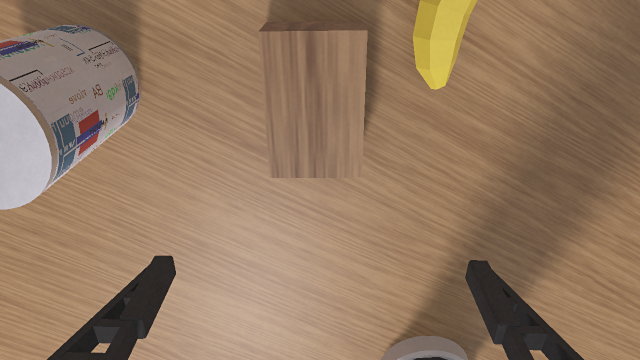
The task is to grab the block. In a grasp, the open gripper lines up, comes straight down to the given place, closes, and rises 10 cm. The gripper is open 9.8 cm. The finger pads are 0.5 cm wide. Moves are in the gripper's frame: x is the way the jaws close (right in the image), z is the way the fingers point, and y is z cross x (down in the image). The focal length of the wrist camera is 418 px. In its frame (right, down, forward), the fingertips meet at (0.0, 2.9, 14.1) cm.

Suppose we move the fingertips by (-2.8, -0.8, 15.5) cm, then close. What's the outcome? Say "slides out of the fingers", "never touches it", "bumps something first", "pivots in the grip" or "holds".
bumps something first

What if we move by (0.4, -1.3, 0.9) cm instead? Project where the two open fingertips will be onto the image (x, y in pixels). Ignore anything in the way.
(188, 216) and (476, 220)

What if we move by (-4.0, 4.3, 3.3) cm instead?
(124, 290) and (339, 293)

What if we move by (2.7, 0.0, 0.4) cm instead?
(257, 257) and (543, 262)

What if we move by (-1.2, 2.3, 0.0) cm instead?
(151, 313) and (422, 317)

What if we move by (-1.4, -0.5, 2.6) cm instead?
(156, 209) and (411, 213)

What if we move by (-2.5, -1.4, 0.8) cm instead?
(101, 217) and (391, 221)

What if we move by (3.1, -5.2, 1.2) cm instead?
(263, 105) and (586, 110)

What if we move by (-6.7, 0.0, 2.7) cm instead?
(27, 218) and (276, 221)
